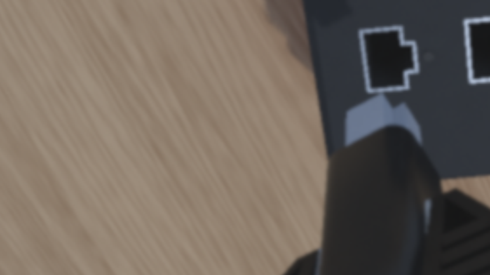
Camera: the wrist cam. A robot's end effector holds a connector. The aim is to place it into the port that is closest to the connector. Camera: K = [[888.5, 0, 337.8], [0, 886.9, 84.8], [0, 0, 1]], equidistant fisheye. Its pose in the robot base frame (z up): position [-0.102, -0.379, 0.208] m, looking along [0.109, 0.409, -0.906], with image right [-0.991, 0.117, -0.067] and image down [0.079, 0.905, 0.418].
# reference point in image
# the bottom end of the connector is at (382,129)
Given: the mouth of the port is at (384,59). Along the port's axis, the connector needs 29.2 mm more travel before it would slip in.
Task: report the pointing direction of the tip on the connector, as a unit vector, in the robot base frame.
[0.05, 0.02, -1.00]

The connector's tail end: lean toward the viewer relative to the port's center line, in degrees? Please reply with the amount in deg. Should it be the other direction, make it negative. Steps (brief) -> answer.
Tip at (382,129)
30 mm back along its center line: (386,228)
If it were straight, that would be at (377,233)
The difference has a component of 4.4 px toward the viewer
At about 6.16 px/mm, that's 4.4 / 6.16 = 0.7 mm
Its tail end leans asin(0.7 / 30) = 1° that way, so its tip points away from the viewer
Answer: +1

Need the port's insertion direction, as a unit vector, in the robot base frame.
[0.00, 0.00, -1.00]

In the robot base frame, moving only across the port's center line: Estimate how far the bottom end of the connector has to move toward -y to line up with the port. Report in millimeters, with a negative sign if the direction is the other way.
0.0

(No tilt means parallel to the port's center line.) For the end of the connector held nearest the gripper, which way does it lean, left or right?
right

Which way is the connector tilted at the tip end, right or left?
Left

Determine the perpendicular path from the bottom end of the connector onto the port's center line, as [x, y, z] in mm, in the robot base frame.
[0.2, 0.0, 0.0]

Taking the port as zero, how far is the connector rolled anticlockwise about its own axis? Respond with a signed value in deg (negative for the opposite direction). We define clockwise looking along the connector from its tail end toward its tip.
+23

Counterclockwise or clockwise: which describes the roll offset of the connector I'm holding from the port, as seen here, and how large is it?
Counterclockwise, 23°.
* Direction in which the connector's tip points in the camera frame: [0.02, -0.40, 0.92]
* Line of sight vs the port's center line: 23°
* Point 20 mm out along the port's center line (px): (382,105)
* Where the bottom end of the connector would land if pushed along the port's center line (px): (385,59)
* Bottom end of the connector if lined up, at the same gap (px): (380,129)
